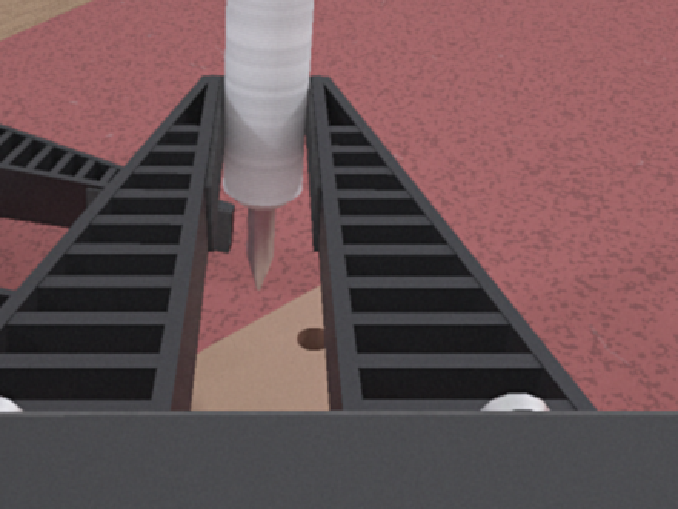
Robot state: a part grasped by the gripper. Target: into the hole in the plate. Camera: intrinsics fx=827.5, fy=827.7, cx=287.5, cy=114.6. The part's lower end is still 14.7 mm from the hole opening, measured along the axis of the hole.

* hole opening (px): [314, 338]
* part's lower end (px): [258, 289]
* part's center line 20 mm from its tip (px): [262, 187]
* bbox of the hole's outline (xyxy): [296, 327, 332, 350]
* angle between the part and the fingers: 94°
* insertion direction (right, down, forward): [0.02, 0.91, 0.41]
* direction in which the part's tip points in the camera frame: [-0.05, 0.91, 0.41]
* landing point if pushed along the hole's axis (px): [261, 356]
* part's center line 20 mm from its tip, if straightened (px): [253, 186]
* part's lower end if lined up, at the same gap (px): [313, 272]
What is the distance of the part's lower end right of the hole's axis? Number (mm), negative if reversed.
-9.7
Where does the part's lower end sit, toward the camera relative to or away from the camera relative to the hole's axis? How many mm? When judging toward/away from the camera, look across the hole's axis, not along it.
4.5 mm toward
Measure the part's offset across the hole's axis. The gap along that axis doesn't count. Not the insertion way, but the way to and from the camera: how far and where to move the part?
4.5 mm farther from the camera
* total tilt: 4°
